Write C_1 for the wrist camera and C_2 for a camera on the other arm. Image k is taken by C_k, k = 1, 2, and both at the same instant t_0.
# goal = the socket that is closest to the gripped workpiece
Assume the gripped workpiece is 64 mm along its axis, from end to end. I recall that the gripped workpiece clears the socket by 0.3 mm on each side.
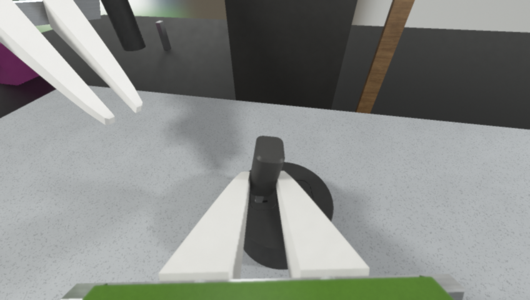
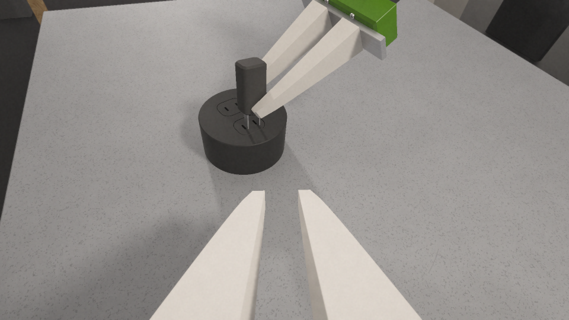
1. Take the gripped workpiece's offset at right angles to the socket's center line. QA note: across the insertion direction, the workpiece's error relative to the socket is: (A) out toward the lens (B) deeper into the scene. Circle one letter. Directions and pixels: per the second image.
A

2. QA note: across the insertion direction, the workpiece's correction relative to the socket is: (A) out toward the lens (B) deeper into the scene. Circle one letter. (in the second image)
B

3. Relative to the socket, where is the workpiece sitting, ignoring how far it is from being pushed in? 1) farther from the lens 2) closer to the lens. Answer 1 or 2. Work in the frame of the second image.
2

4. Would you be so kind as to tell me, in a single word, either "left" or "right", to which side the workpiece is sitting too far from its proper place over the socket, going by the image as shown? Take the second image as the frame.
right

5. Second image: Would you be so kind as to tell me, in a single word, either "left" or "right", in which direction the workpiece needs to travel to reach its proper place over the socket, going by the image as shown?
left

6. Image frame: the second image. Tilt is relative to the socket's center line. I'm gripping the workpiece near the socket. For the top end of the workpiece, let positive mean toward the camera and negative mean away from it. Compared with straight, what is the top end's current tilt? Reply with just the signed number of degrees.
-10

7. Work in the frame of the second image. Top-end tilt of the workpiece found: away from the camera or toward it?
The top end is tilted 10° away from the camera.
